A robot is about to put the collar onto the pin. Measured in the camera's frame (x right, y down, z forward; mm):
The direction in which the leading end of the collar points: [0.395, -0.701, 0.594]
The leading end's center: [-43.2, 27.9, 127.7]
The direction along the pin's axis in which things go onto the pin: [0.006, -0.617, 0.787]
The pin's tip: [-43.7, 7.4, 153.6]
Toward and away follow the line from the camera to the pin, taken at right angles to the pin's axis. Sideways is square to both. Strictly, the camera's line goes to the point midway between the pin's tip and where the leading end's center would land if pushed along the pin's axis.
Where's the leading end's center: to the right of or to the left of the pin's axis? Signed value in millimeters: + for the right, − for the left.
0.7
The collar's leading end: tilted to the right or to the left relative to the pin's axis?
Right
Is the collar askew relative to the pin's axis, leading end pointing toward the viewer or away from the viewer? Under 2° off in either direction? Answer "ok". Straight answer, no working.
Toward
